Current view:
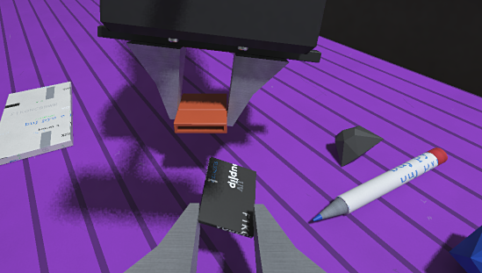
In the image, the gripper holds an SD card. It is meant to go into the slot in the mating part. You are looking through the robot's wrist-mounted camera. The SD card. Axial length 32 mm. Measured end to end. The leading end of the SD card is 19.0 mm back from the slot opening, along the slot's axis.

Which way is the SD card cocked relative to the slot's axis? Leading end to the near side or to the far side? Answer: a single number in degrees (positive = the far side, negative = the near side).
-13
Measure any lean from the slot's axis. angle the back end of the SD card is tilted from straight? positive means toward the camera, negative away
-13°
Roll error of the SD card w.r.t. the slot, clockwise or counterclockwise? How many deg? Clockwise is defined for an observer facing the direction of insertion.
21° clockwise
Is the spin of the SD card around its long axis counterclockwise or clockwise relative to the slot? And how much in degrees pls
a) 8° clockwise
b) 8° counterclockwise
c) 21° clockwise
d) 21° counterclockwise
c
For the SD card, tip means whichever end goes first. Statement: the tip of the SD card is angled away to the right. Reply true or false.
true
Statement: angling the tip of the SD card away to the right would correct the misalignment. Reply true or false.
false
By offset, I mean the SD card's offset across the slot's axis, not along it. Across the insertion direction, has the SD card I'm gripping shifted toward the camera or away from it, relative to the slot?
It has shifted away from the camera.
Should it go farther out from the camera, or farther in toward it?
Farther in toward the camera, 7.4 mm.
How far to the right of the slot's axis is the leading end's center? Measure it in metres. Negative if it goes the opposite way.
0.0176
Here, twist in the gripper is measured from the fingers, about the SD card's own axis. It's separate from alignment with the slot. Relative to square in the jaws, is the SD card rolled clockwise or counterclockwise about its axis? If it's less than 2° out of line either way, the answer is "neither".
clockwise
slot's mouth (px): [200, 128]
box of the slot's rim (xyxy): [176, 125, 224, 131]
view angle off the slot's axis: 34°
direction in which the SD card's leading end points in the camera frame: [0.13, -0.63, 0.77]
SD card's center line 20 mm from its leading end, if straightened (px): [233, 196]
